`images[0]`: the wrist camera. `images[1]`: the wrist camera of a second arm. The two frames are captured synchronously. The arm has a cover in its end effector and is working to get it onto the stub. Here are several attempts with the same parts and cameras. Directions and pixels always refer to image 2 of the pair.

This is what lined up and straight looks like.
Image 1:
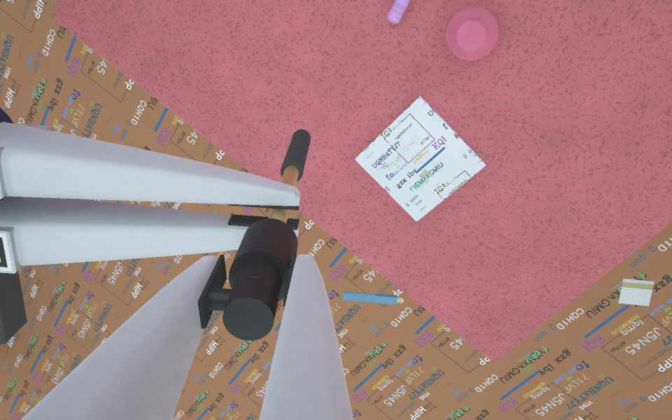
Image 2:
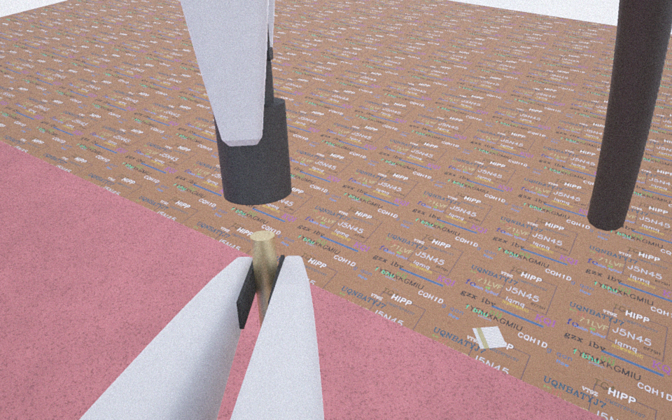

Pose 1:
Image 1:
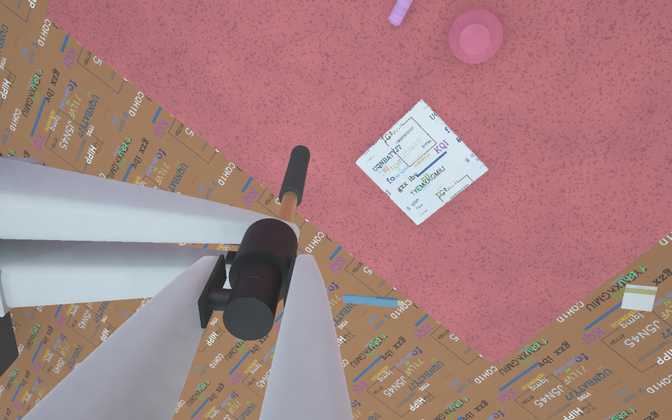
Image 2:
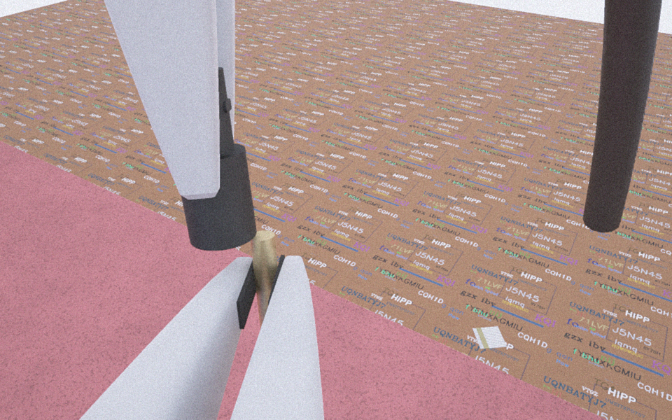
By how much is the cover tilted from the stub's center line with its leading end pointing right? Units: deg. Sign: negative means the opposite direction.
+2
